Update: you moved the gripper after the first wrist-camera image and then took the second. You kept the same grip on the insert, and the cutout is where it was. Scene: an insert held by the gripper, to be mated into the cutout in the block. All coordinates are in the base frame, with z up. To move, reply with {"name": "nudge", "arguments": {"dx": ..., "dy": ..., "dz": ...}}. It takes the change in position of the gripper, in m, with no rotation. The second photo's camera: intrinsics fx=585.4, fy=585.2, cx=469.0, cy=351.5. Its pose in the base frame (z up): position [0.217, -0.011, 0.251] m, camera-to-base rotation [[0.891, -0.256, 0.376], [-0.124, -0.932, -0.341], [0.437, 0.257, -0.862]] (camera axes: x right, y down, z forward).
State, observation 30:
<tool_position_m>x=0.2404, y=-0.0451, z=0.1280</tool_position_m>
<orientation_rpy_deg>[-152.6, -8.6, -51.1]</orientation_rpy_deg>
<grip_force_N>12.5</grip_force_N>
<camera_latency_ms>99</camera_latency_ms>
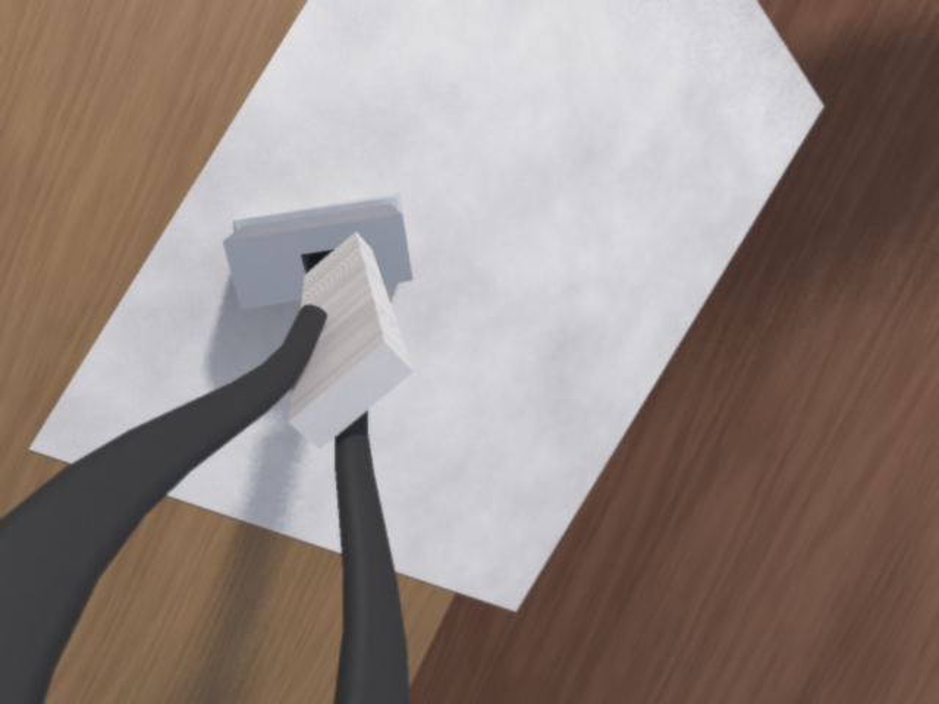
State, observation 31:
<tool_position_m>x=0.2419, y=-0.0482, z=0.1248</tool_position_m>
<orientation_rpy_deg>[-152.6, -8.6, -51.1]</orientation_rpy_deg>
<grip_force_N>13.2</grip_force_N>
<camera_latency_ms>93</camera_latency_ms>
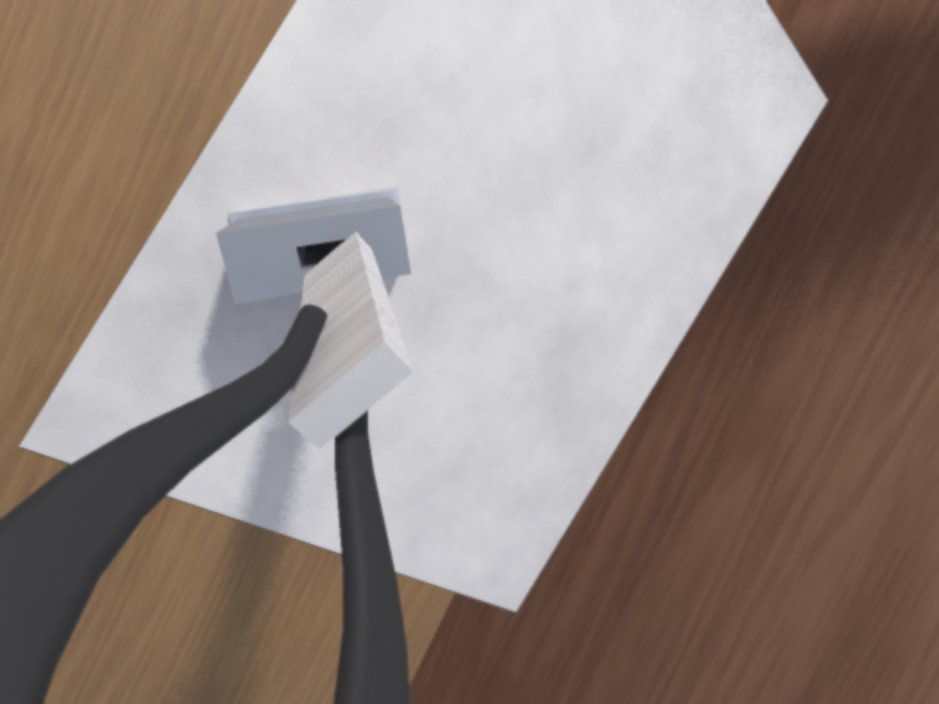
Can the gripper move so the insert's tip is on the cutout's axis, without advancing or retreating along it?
{"name": "nudge", "arguments": {"dx": -0.0018, "dy": 0.0015, "dz": -0.0004}}
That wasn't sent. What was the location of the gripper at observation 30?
x=0.2404, y=-0.0451, z=0.1280
